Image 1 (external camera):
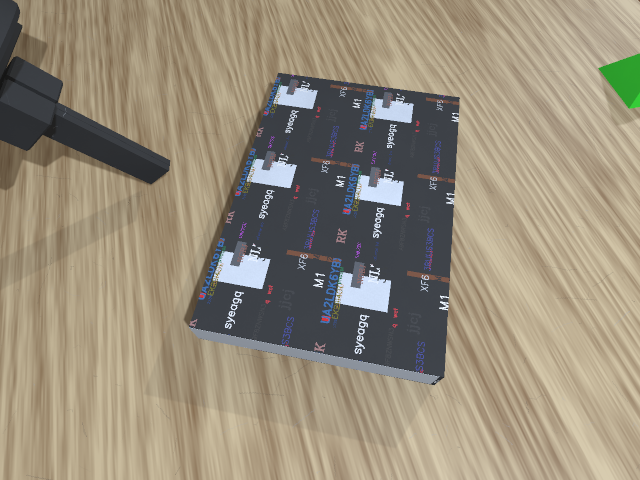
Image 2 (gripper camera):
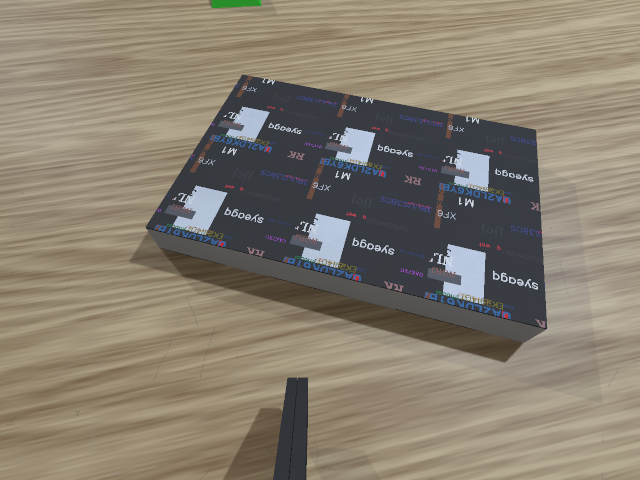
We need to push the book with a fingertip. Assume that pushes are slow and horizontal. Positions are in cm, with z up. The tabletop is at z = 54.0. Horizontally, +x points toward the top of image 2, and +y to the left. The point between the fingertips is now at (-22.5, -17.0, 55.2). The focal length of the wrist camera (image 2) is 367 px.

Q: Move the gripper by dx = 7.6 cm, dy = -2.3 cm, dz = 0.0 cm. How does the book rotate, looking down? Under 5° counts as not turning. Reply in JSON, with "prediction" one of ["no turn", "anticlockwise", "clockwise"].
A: {"prediction": "no turn"}

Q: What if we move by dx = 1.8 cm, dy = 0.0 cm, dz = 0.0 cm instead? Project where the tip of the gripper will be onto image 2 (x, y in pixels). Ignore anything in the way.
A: (299, 353)
